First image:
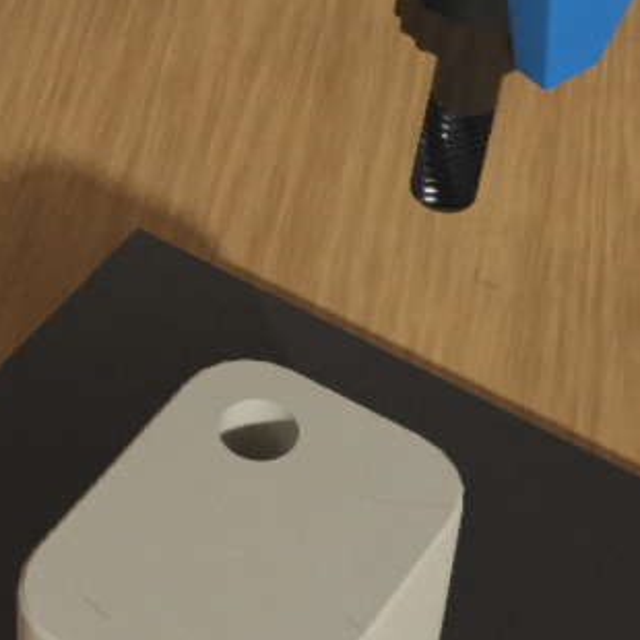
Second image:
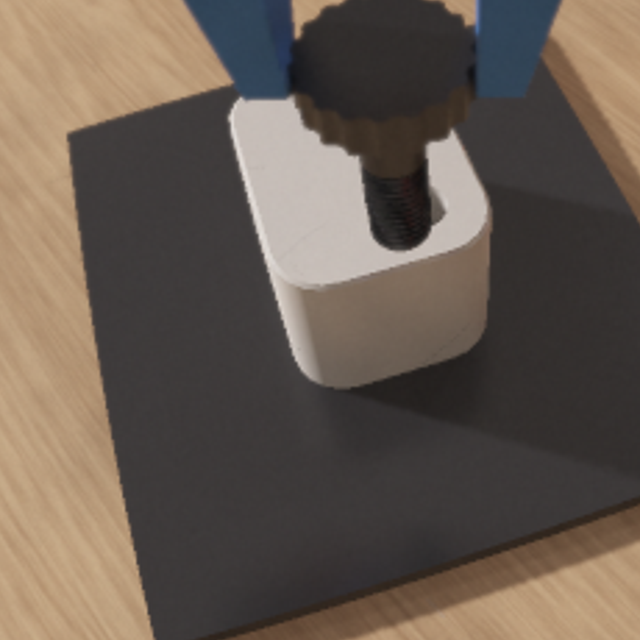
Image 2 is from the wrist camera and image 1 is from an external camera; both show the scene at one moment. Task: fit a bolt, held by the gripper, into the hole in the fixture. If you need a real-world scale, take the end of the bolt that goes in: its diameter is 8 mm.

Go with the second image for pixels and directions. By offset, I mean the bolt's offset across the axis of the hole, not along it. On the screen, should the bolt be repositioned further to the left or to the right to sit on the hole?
It should be repositioned further to the right.
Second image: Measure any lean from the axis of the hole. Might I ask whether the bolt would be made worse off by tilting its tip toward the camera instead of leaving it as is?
No
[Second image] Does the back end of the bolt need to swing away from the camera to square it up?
Yes
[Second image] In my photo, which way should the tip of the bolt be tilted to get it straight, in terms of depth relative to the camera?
Toward the camera
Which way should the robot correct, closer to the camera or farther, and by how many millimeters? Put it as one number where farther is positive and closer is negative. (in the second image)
+24.5 mm
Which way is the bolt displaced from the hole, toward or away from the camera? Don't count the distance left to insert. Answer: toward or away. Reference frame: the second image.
toward
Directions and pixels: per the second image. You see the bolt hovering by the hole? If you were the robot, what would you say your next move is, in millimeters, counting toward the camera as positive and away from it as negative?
-24.5 mm
